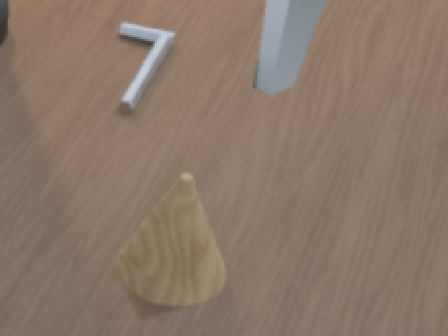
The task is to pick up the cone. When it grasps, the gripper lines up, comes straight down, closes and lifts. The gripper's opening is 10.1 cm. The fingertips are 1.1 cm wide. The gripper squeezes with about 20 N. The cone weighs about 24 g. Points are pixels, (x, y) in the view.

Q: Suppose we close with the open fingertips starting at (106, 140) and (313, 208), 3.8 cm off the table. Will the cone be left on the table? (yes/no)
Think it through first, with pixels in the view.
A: Way in: clear.
Between the pads: nothing. They close 1.3 cm to the side of it.
Answer: yes
